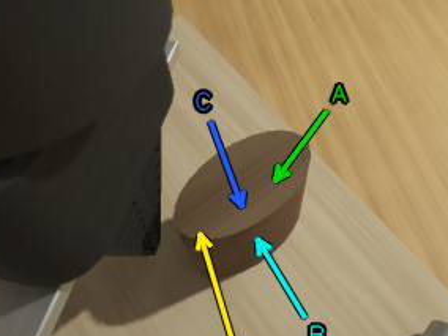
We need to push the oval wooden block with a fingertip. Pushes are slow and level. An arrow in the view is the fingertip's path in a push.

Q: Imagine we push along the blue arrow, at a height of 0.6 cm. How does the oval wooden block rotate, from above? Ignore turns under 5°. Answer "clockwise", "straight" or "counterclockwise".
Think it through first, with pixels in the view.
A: The push goes from (210, 122) to (241, 206).
In the view, it goes mostly down.
The center of mass is at (246, 207). Projected to the push's height, it's at (247, 223).
The push's line passes through the center of mass.
Pushing down, through the center of mass, slides it with almost no turn.
Answer: straight
